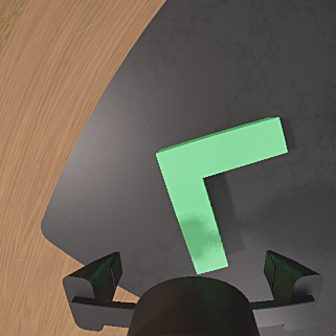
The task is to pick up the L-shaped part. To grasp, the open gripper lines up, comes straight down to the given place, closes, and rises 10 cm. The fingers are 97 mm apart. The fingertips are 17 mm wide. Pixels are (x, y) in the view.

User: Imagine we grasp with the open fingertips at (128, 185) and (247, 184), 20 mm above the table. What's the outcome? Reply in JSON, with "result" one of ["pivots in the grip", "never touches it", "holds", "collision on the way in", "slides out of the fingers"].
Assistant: {"result": "holds"}
